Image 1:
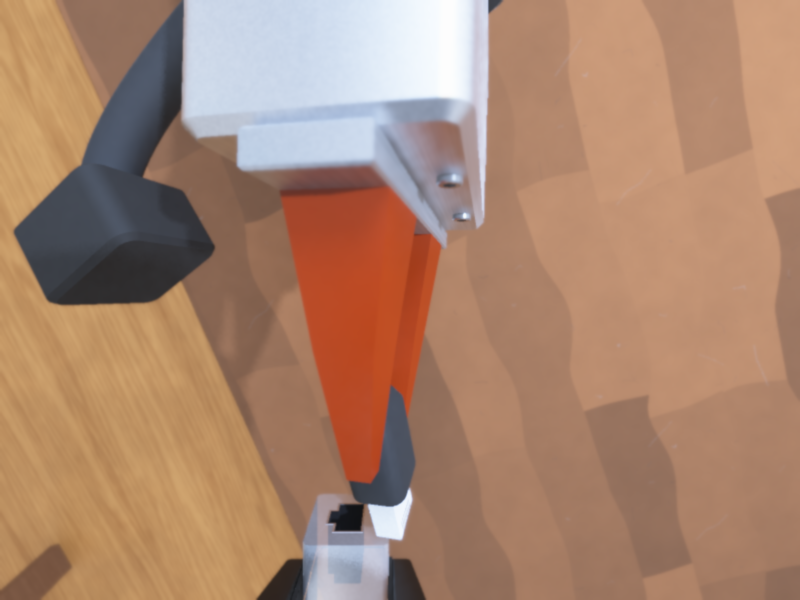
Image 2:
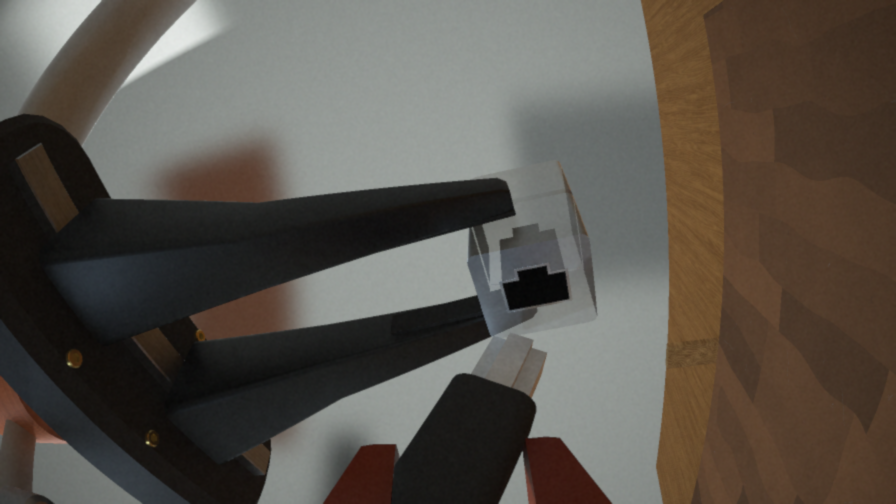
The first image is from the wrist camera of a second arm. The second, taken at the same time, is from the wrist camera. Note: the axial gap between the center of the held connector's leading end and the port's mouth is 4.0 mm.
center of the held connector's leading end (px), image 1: (395, 517)
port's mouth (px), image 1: (350, 517)
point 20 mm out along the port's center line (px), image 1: (350, 449)
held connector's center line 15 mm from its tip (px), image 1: (385, 478)
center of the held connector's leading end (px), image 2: (518, 354)
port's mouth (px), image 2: (536, 291)
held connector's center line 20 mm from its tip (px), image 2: (482, 424)
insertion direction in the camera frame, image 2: [0.06, -0.57, 0.82]
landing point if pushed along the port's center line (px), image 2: (517, 340)
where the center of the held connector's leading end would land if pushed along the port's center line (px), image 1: (394, 531)

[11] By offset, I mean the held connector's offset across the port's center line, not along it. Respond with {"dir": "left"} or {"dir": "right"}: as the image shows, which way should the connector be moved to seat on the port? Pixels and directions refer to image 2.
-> {"dir": "right"}

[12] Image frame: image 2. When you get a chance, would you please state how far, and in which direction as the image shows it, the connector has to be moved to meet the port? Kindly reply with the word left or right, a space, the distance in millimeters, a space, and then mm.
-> right 5 mm

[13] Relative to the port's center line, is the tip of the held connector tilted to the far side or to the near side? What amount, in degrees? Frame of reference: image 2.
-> far side, 9 degrees

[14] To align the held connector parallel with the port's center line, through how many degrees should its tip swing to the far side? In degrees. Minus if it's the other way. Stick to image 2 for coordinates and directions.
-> -9

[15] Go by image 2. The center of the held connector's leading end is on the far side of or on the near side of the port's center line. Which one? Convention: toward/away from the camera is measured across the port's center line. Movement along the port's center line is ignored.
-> far side

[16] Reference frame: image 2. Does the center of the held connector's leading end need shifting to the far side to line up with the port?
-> no

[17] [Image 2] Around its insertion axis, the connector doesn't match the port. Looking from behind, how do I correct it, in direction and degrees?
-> Counter-clockwise by 18°

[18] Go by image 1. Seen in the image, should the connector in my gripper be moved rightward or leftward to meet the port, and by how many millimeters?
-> Leftward, 13 mm
